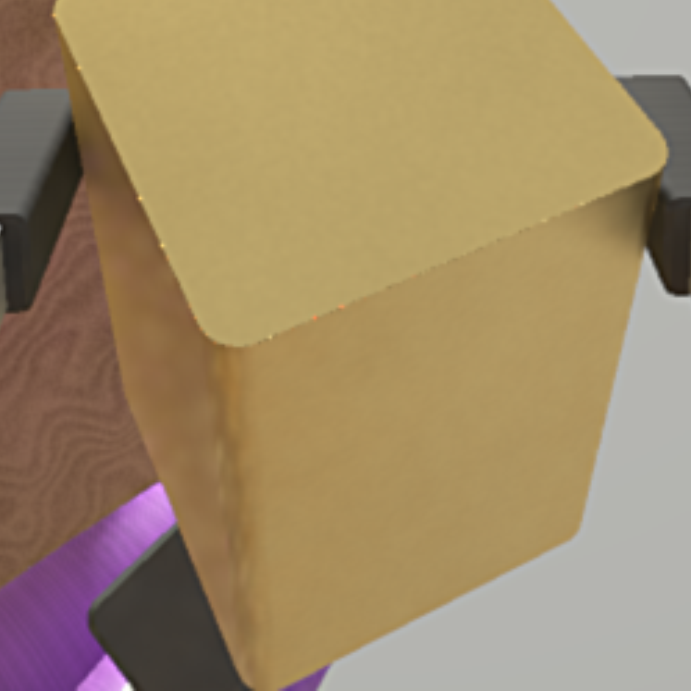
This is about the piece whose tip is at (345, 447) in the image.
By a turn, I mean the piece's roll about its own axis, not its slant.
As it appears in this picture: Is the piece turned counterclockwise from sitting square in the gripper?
Yes
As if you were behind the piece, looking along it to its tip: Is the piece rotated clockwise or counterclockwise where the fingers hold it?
Counterclockwise
